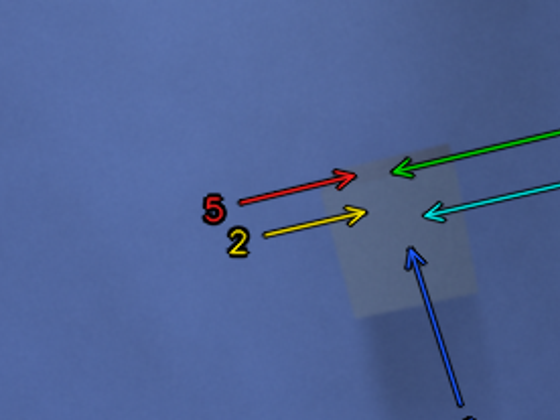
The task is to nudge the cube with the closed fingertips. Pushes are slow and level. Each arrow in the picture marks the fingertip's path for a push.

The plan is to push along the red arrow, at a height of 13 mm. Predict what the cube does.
It slides, and turns clockwise by about 25° (seen from above).
